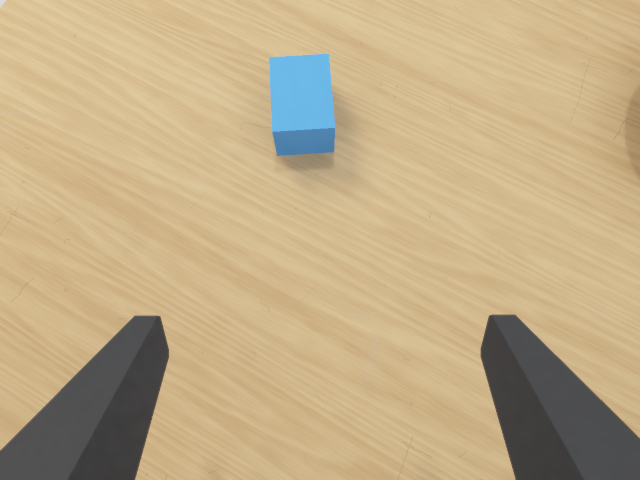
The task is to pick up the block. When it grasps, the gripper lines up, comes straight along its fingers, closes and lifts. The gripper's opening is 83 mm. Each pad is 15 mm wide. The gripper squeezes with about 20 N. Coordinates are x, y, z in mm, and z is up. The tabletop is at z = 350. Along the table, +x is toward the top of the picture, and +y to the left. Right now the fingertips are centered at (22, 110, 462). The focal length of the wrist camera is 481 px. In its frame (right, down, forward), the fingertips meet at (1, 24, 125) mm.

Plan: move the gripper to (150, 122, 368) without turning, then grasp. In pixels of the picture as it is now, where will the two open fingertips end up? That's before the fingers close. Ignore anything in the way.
(221, 102) and (380, 101)

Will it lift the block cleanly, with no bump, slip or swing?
Yes.

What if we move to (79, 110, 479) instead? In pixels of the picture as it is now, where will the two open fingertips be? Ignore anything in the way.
(163, 101) and (485, 99)

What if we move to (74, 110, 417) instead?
(214, 204) and (433, 203)
